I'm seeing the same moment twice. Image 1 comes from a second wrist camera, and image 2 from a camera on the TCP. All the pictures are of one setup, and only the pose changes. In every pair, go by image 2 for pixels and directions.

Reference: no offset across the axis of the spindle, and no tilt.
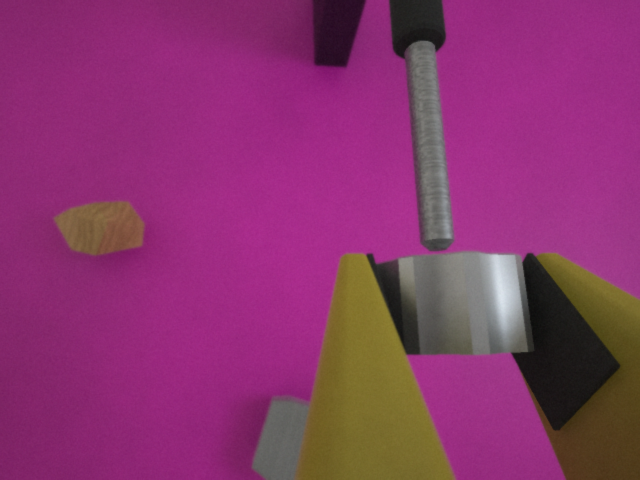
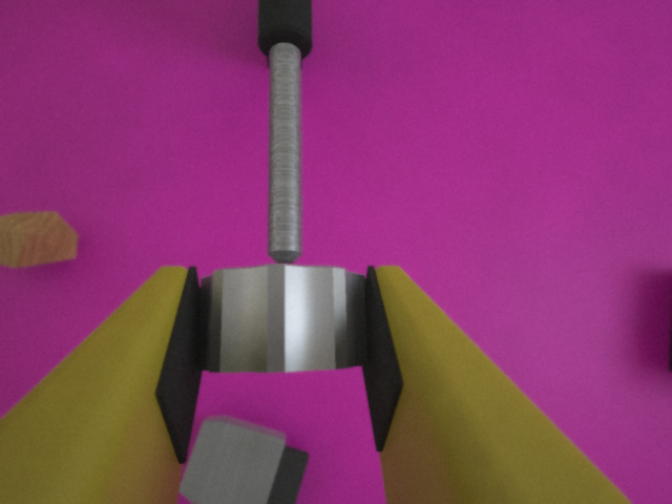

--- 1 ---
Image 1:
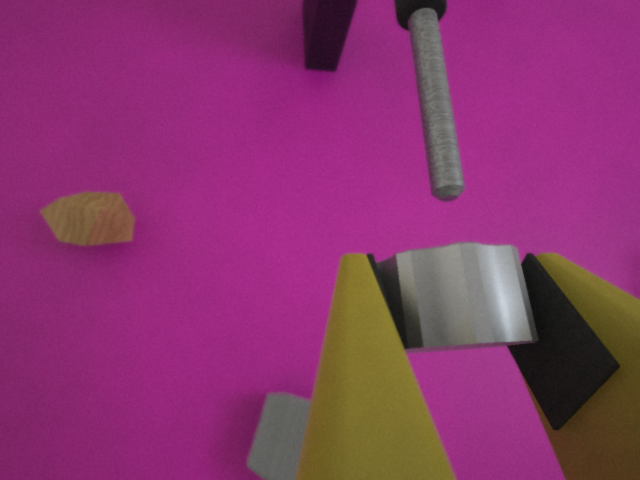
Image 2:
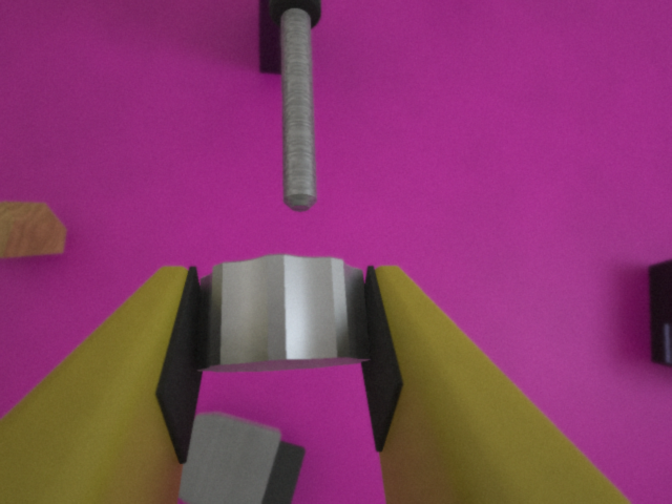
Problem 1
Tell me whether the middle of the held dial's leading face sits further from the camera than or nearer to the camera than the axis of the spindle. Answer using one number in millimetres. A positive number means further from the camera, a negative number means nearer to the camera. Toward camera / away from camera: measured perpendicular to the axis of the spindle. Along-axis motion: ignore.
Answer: 2
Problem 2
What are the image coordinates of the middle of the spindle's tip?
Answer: (300, 208)
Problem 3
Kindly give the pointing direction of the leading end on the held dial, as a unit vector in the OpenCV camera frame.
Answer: [-0.06, -0.95, 0.32]

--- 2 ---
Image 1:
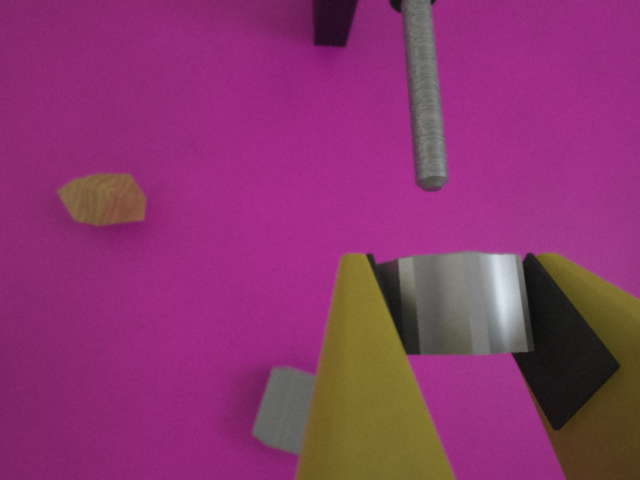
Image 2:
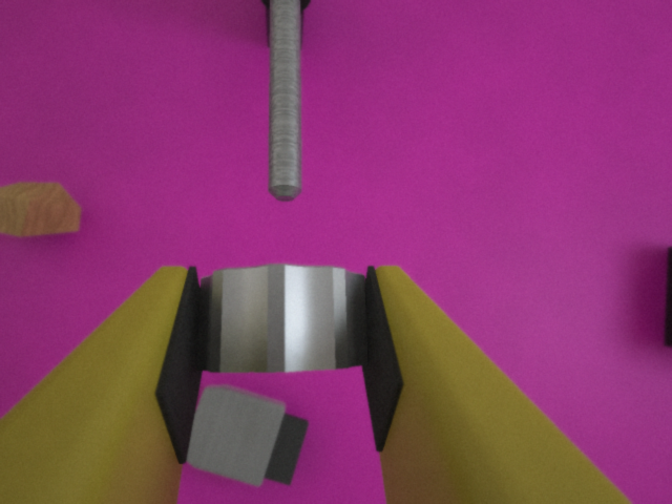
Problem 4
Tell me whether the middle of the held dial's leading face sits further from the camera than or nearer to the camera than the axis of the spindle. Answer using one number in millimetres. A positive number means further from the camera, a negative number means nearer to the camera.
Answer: 0
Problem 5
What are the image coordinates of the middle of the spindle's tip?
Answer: (285, 198)
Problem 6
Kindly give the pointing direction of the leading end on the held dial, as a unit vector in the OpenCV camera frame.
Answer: [-0.03, -0.98, 0.22]

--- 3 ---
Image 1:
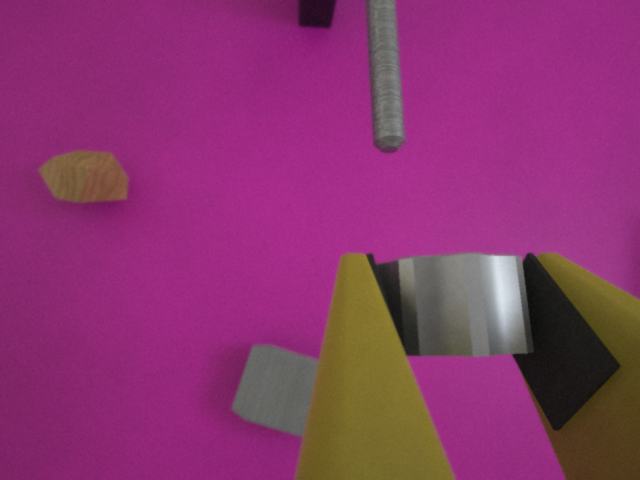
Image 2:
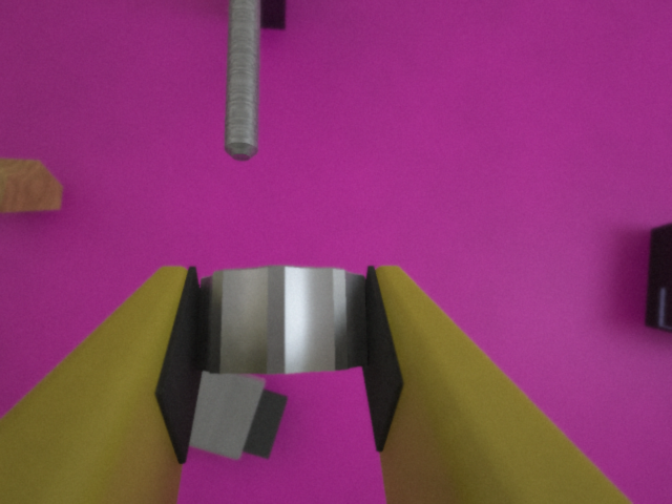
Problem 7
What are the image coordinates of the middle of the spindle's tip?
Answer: (241, 157)
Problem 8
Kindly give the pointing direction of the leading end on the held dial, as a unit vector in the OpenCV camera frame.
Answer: [-0.02, -0.98, 0.20]

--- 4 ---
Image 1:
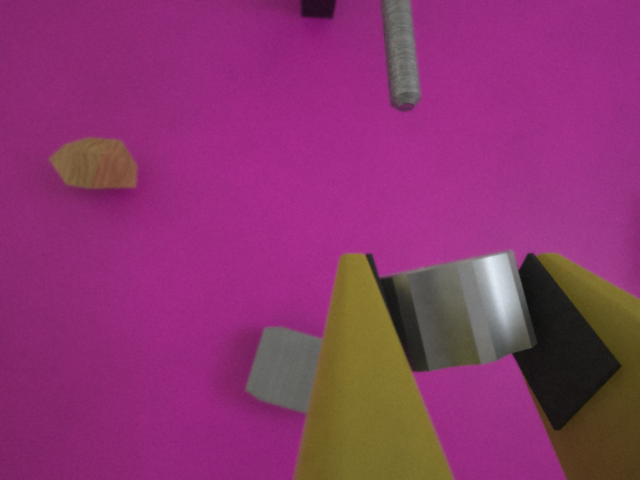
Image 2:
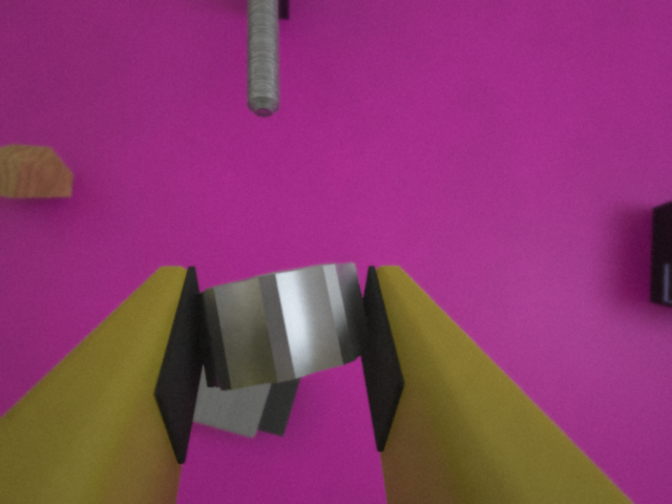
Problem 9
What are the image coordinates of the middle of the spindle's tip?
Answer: (263, 112)
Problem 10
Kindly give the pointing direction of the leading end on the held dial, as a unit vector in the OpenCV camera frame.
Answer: [-0.21, -0.97, 0.11]
